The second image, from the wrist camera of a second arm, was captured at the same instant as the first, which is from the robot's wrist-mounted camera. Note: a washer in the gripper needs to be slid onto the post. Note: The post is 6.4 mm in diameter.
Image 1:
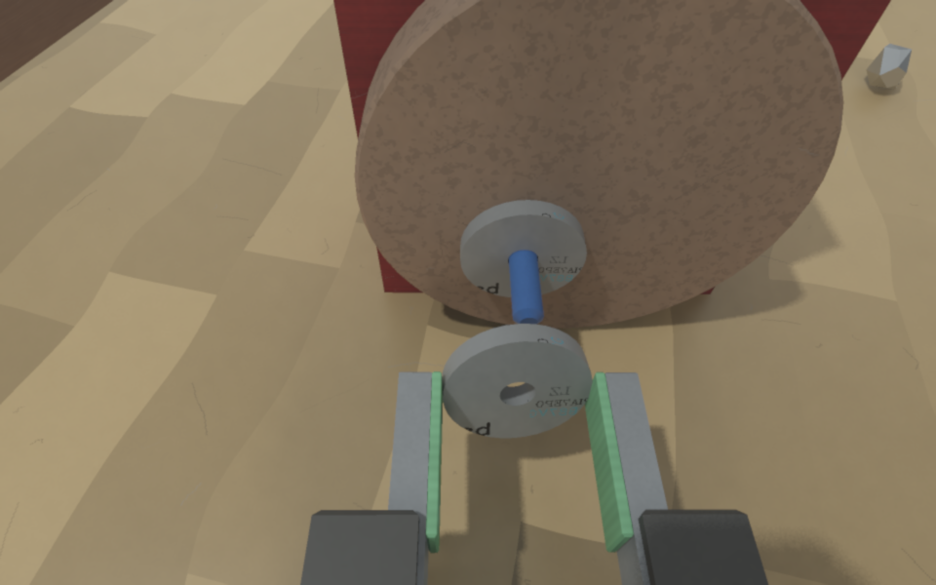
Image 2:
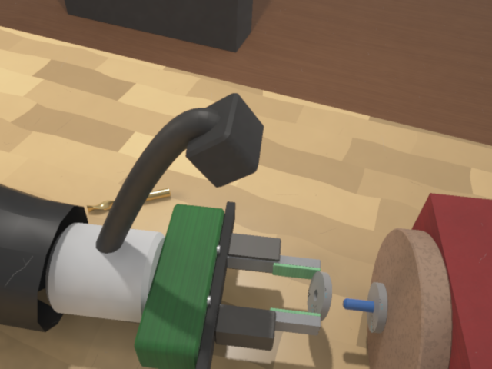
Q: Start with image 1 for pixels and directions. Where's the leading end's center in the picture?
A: (514,375)
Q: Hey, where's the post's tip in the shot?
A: (528,322)
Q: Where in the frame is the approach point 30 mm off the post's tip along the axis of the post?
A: (541,467)
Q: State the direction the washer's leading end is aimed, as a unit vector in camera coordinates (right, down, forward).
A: [-0.08, -0.65, 0.76]
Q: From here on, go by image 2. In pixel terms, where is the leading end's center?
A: (323,296)
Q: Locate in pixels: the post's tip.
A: (343,303)
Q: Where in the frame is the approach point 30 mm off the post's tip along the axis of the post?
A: (291,297)
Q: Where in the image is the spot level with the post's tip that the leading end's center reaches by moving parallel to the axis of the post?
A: (342,298)
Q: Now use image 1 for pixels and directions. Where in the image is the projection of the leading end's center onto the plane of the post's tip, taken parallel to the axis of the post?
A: (511,325)
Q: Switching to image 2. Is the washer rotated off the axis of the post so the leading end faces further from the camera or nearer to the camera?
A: Further
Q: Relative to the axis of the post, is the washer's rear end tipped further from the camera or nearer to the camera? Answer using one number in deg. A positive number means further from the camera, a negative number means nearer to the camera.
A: -12
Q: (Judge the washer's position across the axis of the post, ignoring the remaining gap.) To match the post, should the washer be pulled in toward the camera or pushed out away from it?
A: Pulled in
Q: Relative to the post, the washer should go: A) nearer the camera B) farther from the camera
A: A
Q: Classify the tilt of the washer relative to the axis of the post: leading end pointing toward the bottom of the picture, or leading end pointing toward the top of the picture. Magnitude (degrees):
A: 2 degrees down
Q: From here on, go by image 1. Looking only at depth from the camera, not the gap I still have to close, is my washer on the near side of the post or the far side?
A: It's on the far side.
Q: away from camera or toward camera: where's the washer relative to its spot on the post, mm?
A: away from camera, 1 mm
